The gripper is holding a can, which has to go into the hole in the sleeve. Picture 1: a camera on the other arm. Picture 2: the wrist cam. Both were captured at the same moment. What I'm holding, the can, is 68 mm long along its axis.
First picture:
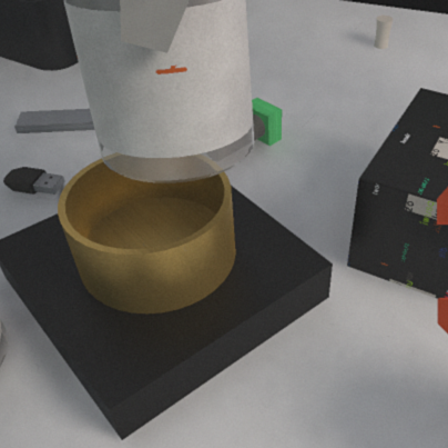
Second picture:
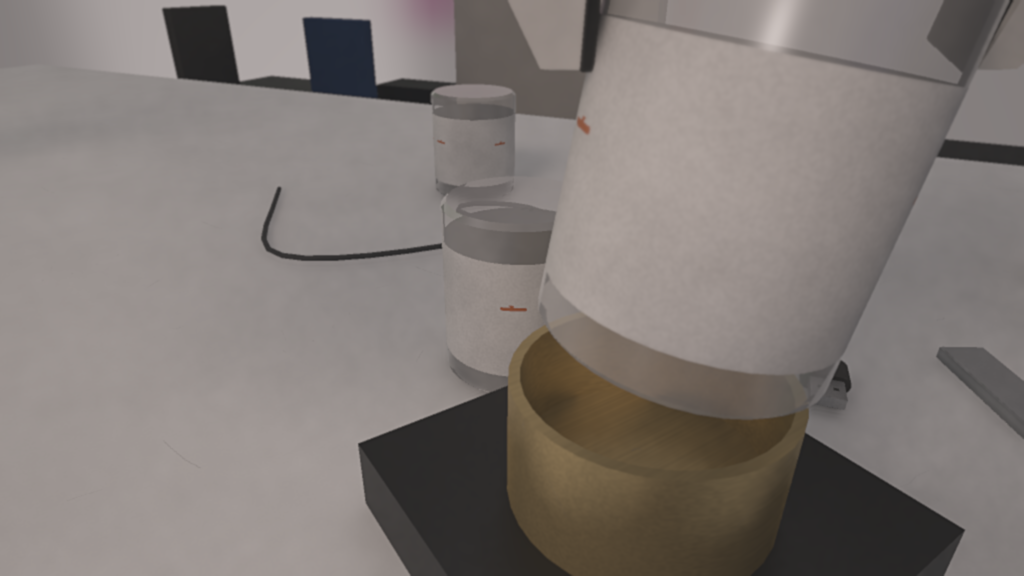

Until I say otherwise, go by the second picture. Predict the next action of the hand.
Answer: Swing the can's back end 9° left and 4° toward the camera, pivoting on its lower end. Shift the can 3.6 mm left and 15.4 mm away from the camera. Then guide it straight in.
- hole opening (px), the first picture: (146, 194)
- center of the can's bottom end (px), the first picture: (179, 149)
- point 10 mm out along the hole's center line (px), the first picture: (141, 174)
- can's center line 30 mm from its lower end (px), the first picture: (167, 68)
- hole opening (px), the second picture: (652, 376)
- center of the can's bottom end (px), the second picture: (675, 335)
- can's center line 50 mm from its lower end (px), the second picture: (761, 74)
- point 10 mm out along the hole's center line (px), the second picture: (657, 339)
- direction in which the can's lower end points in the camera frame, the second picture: [-0.17, 0.89, 0.43]
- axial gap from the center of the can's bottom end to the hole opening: 20.7 mm
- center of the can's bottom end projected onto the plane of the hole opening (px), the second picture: (663, 419)
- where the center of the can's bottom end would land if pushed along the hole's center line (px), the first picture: (186, 193)
